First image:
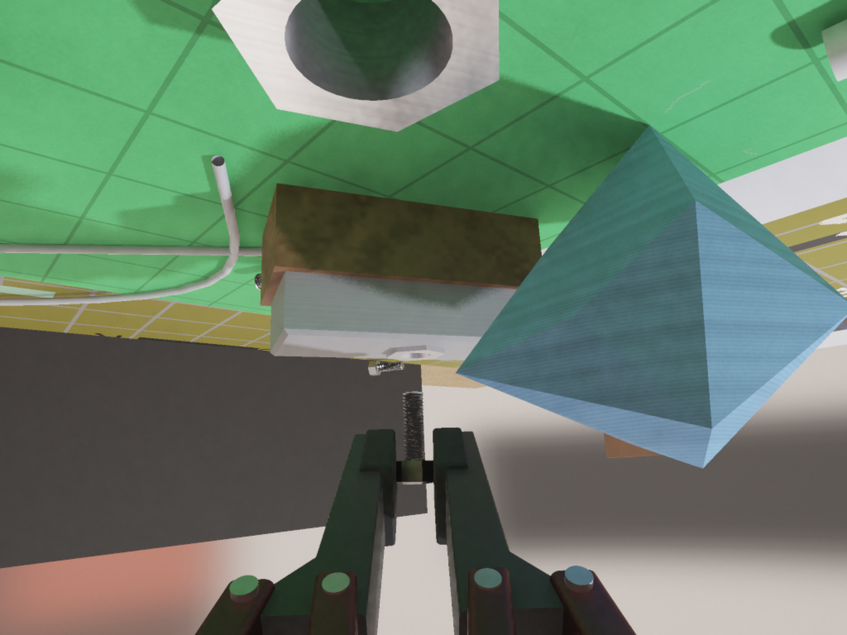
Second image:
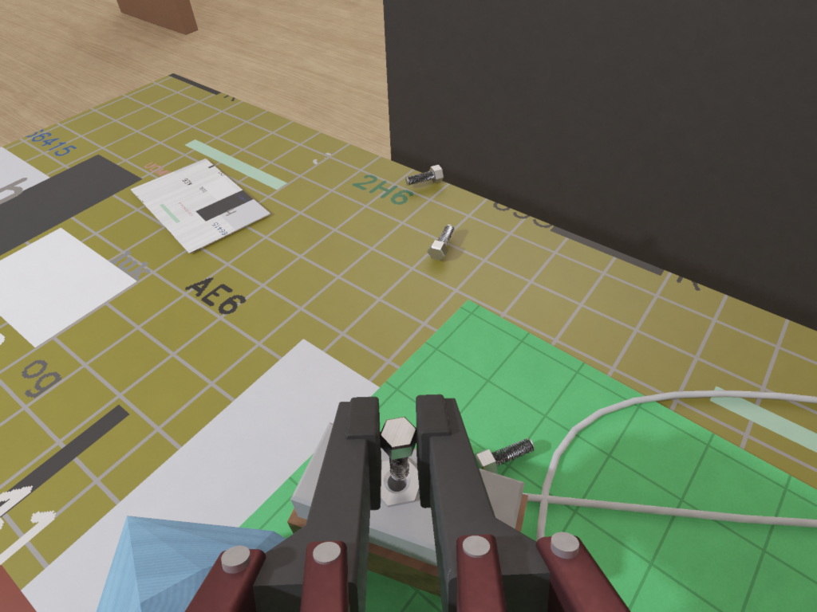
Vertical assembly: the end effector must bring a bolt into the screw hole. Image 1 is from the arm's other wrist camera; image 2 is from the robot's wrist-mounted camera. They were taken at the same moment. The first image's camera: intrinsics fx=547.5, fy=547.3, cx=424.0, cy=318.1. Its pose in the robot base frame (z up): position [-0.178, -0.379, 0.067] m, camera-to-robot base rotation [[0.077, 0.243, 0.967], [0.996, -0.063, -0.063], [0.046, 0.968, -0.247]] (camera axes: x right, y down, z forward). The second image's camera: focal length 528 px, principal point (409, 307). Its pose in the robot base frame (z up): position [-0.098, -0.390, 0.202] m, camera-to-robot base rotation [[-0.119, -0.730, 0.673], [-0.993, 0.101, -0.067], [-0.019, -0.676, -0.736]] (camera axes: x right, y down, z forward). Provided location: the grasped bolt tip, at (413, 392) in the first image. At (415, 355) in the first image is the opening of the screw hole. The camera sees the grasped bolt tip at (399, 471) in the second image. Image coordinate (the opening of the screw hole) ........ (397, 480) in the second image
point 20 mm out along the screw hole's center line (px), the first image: (418, 426)
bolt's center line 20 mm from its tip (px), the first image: (414, 467)
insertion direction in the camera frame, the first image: [-0.05, -0.97, 0.25]
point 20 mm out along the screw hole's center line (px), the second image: (394, 451)
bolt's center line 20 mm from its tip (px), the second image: (398, 439)
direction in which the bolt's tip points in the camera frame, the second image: [0.00, 0.68, 0.74]
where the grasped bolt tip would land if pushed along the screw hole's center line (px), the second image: (400, 486)
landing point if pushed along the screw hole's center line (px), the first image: (411, 354)

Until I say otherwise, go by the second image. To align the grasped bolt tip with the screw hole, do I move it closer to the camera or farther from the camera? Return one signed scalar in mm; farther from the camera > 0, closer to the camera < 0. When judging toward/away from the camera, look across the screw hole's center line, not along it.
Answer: 2.2

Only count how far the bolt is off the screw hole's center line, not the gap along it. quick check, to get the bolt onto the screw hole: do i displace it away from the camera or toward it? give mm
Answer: away from the camera, 2.2 mm

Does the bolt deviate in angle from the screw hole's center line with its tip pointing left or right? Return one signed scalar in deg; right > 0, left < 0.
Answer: -1.1

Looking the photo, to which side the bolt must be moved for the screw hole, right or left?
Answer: Left

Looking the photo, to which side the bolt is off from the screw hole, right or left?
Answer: Right
